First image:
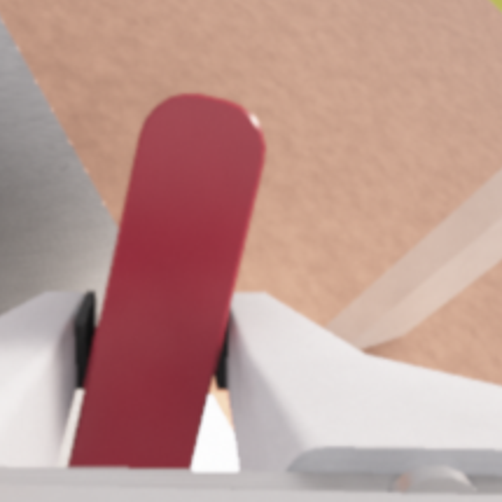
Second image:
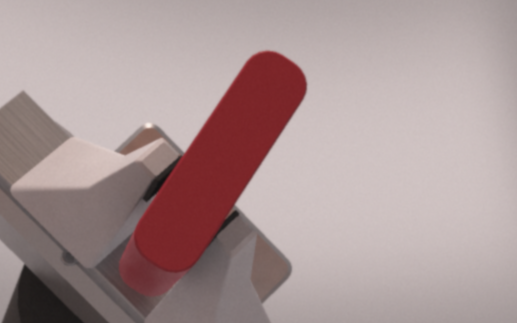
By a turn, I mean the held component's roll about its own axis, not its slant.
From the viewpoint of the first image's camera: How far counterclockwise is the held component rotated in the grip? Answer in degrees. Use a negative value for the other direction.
-13

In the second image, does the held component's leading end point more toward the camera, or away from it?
toward

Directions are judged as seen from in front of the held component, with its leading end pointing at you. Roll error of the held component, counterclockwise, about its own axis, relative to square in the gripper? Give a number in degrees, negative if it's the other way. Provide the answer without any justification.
13
